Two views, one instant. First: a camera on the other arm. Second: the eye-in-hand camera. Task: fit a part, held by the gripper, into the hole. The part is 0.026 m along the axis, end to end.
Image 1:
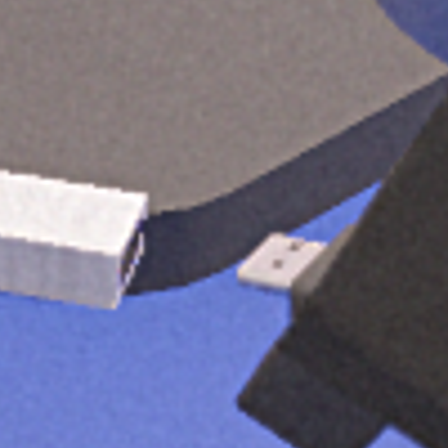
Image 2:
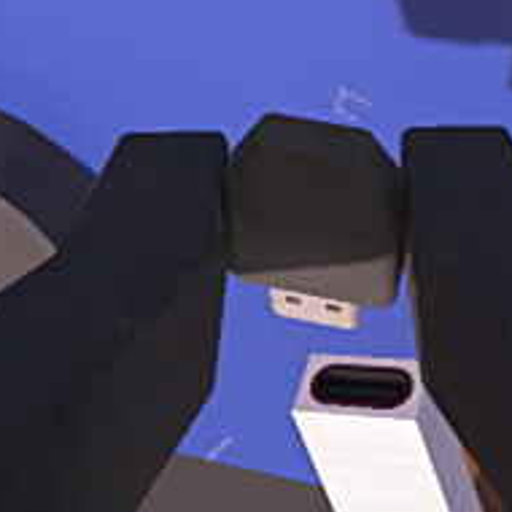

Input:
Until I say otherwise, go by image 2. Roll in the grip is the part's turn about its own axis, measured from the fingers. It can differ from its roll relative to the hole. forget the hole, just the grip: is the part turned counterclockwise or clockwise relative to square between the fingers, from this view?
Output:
clockwise
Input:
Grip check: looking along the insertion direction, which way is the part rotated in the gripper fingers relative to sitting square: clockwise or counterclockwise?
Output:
Clockwise
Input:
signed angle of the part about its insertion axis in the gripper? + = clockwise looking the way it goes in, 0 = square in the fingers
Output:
+13°
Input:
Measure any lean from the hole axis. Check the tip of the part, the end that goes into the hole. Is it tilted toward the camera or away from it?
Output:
Away from it
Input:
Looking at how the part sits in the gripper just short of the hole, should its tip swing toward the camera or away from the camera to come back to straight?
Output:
Its tip should swing 15° toward the camera.
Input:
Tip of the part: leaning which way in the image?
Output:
Left
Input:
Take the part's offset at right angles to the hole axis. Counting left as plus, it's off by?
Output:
1.2 mm
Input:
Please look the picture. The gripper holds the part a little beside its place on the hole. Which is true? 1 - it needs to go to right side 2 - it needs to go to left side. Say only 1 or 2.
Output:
1
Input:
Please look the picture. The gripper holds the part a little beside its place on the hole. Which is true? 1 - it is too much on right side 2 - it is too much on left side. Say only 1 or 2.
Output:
2
